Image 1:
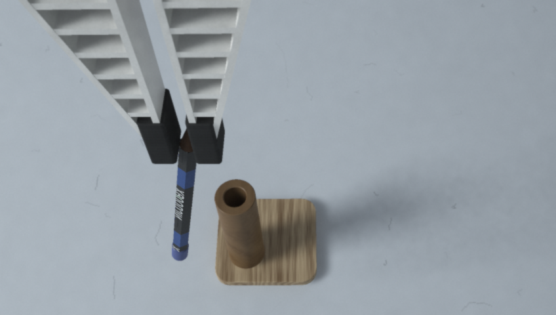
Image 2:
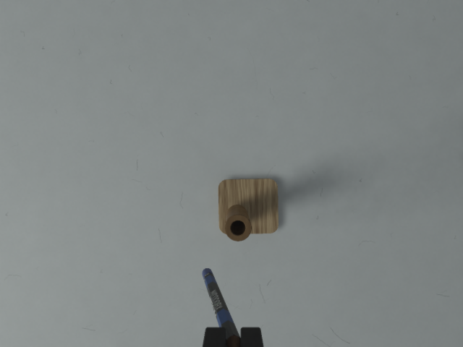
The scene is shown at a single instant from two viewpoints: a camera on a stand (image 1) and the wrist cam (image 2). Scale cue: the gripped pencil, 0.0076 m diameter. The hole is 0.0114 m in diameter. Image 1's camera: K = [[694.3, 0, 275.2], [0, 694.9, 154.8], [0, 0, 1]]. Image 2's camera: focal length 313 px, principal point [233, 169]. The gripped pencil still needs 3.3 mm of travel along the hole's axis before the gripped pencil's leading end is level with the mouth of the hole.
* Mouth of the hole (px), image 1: [234, 196]
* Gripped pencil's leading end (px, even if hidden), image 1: [179, 254]
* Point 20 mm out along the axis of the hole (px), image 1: [230, 176]
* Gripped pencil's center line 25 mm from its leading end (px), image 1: [181, 231]
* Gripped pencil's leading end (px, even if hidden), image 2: [206, 272]
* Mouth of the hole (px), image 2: [238, 227]
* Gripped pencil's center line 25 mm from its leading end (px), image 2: [211, 284]
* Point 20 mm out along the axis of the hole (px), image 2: [238, 233]
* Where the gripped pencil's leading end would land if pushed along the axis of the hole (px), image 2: [207, 271]
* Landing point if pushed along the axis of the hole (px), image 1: [180, 257]
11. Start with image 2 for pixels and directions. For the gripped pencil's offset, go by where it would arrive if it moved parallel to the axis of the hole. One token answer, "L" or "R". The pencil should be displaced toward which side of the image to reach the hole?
R
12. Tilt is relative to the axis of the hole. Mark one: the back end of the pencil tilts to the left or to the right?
right
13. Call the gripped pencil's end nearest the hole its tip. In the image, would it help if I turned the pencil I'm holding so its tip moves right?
Yes
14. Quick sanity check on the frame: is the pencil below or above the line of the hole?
Below
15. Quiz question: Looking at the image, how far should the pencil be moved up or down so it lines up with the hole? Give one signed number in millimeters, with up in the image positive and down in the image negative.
+33.1 mm
